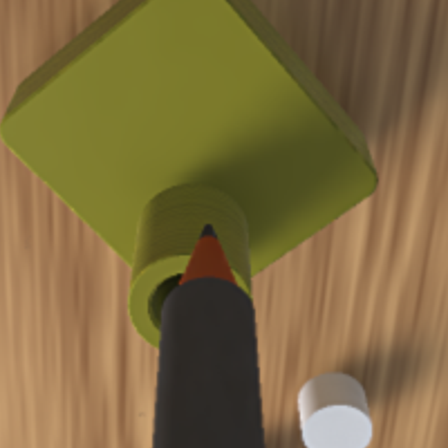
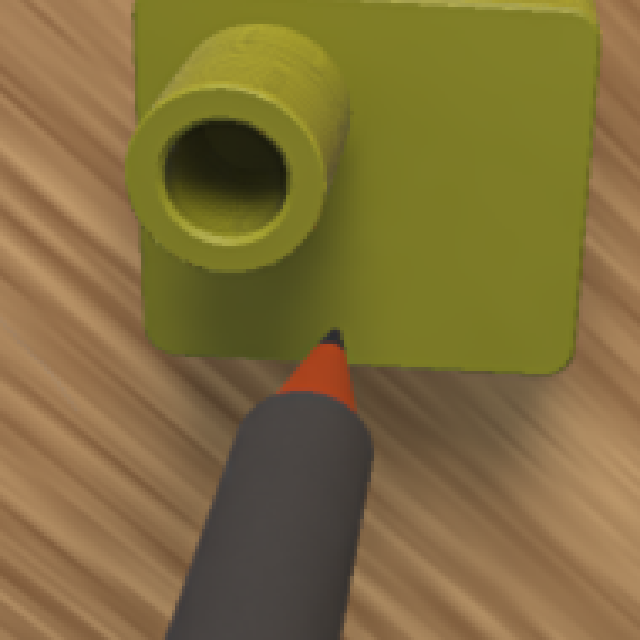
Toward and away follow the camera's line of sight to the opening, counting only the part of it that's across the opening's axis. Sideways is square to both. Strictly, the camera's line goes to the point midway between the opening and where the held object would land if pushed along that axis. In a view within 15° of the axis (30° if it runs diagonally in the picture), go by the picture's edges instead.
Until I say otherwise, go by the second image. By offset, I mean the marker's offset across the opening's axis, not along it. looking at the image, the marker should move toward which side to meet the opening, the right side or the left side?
the left side
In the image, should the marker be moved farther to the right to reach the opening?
No
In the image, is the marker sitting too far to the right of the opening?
Yes
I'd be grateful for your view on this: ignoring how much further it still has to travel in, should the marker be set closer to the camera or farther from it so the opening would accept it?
closer
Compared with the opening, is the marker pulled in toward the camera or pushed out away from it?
Pushed out
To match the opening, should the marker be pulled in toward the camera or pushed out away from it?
Pulled in
